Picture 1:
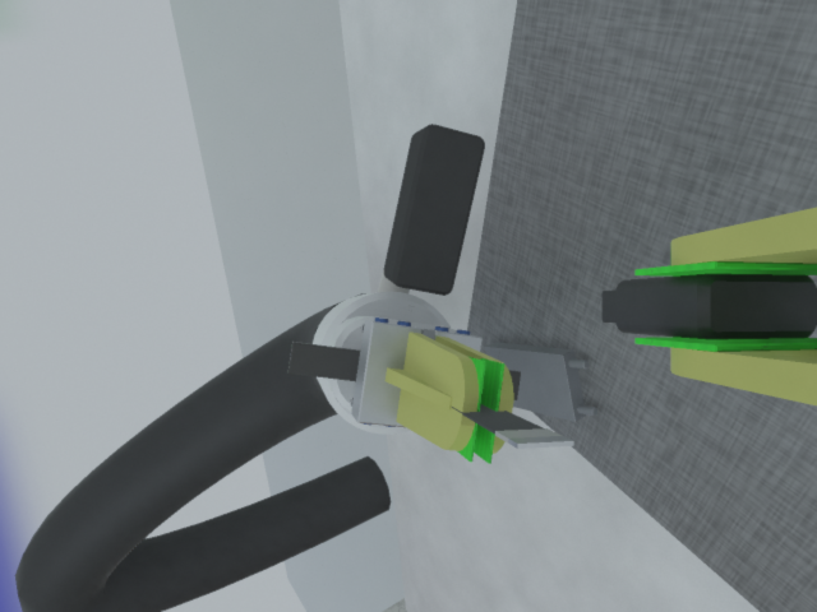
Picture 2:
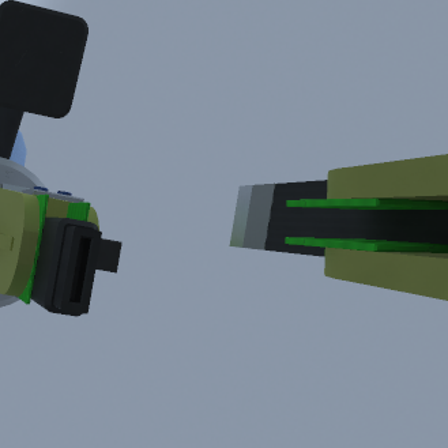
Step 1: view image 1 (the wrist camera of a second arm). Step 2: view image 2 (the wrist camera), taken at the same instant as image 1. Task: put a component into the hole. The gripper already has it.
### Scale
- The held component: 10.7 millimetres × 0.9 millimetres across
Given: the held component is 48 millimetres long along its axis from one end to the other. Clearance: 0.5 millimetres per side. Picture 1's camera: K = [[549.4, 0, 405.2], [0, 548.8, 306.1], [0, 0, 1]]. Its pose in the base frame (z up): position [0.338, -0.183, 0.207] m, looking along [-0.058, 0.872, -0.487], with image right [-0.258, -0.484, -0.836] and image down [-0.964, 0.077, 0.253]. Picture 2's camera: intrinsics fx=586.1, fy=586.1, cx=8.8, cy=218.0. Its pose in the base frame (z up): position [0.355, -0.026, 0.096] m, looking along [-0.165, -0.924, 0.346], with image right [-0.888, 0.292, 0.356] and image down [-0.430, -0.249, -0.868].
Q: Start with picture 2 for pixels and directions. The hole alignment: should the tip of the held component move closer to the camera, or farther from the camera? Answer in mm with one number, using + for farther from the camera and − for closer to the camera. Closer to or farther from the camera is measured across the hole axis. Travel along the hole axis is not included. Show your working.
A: Picture 2: tip at [236, 216], hole at [81, 270]
Picture 1: tip at [546, 444], hole at [642, 306]
Let g be the gap along the axis, d the offset away from picture 2's camera, and s the offset downward in picture 2
s ≈ -13.1 mm
In picture 2 it looks 22.6 mm out along the axis: 0.31 g + 0.93 d + 0.19 s = 22.6
In picture 1 it looks 15.4 mm out along the axis: 0.59 g + 0.04 d - 0.81 s = 15.4
Solving: g = 6.4 mm, d = 24.8 mm
Answer: -24.8

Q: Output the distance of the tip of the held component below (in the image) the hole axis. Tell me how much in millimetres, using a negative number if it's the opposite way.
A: -13.1

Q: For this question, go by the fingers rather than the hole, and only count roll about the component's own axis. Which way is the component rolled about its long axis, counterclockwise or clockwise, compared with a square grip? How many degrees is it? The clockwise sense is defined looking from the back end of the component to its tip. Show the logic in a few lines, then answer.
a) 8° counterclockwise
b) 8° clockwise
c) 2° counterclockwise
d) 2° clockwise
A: Across its tip, its midline runs from [231, 246] to [241, 186]
Square in the fingers, that would run from [235, 246] to [237, 185]
So it's rolled about 8° clockwise
Answer: b
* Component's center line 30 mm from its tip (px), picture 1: [484, 412]
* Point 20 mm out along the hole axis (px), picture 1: [579, 306]
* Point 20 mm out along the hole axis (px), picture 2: [122, 284]
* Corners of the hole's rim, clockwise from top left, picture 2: [82, 237], [91, 239], [80, 303], [70, 302]
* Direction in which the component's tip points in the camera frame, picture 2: [-0.18, -0.01, 0.98]
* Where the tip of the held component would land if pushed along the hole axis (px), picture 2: [216, 216]
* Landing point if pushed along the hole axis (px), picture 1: [565, 454]
